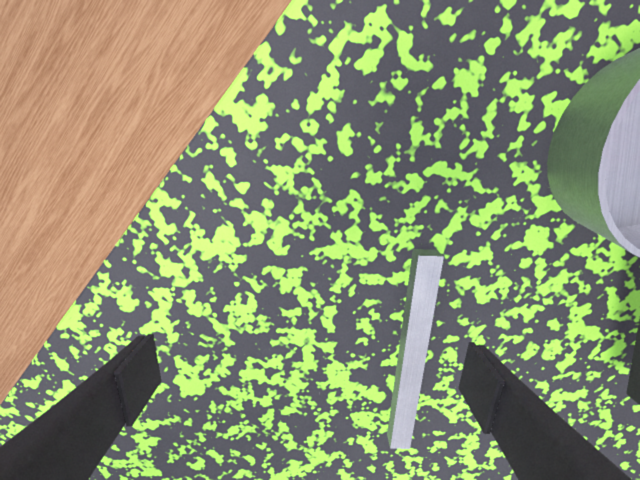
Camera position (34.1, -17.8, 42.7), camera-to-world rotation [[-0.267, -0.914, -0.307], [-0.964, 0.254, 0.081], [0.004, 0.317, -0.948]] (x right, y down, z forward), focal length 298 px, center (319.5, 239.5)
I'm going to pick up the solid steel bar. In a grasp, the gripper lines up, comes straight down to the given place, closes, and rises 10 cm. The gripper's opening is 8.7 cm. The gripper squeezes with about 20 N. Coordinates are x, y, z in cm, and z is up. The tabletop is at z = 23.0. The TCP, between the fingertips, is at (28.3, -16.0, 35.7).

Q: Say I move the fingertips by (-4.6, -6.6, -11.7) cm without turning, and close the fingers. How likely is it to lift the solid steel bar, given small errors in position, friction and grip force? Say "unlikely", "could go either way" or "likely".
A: could go either way
